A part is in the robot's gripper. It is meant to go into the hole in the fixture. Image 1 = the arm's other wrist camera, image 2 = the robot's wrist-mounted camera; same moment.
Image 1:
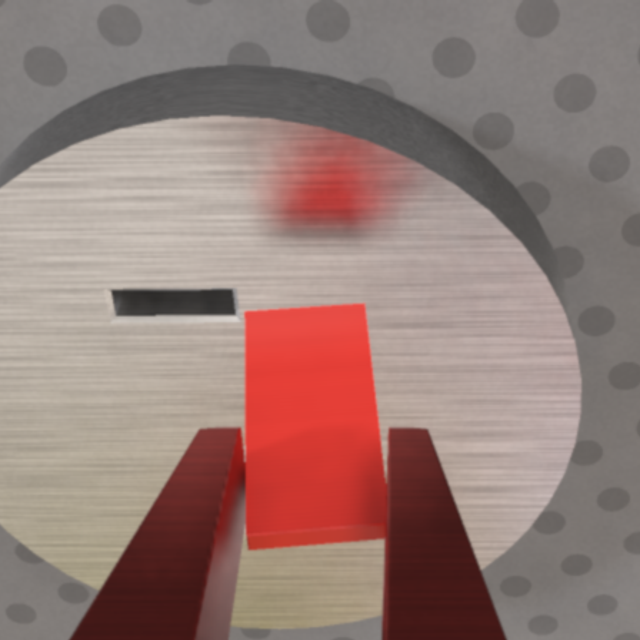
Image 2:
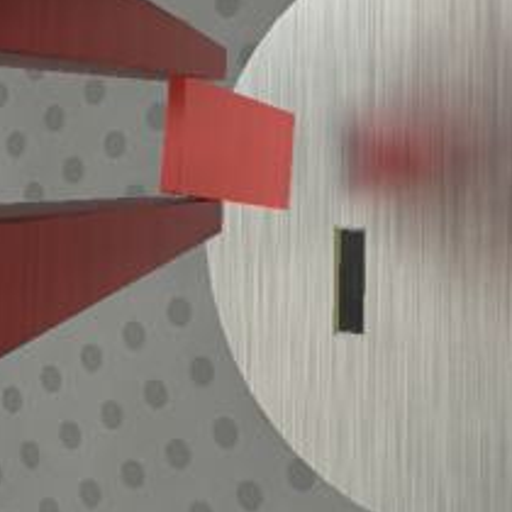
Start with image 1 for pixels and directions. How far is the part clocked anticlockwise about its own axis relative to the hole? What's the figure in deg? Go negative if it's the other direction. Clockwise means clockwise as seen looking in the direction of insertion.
-1
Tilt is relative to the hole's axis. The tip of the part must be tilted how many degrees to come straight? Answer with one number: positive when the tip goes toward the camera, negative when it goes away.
-5°
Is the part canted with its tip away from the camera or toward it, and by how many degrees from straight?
Tip toward the camera, 5°
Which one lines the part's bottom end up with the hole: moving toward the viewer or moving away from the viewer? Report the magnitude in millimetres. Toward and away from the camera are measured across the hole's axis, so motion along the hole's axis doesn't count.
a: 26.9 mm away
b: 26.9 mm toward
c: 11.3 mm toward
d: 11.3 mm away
d
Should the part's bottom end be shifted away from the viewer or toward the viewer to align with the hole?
Away
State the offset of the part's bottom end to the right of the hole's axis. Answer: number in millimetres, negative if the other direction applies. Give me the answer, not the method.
17.5
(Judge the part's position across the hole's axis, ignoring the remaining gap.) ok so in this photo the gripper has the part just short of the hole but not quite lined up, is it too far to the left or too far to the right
too far to the right
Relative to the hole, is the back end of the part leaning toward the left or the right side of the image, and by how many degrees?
Toward the right side, 8 degrees
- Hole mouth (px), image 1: (173, 305)
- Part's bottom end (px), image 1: (305, 314)
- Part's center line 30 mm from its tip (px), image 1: (316, 492)
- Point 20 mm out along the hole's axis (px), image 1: (147, 396)
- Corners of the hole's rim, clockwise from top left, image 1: (109, 293), (232, 292), (235, 318), (114, 319)
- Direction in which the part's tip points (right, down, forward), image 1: [-0.11, -0.68, 0.73]
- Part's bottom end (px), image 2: (284, 161)
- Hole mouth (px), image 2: (349, 281)
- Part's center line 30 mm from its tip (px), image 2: (195, 139)
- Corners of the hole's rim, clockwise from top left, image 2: (338, 229), (361, 230), (360, 335), (336, 332)
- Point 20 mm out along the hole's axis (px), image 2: (289, 295)
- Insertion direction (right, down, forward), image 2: [0.50, 0.05, 0.87]
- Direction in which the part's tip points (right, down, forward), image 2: [0.39, 0.15, 0.91]
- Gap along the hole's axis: 11.2 mm
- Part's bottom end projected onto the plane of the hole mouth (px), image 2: (317, 161)
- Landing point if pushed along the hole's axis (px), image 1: (311, 267)
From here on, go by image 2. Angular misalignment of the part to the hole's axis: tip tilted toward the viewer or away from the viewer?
Away
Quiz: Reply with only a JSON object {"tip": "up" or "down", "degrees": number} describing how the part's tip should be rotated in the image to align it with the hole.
{"tip": "up", "degrees": 5}
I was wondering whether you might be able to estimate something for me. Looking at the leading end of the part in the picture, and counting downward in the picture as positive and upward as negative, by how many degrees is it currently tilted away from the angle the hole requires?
+5°
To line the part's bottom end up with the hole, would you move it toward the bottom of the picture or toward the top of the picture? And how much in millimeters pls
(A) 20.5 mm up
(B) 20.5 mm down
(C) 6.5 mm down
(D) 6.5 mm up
B
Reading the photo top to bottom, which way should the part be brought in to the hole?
Toward the bottom
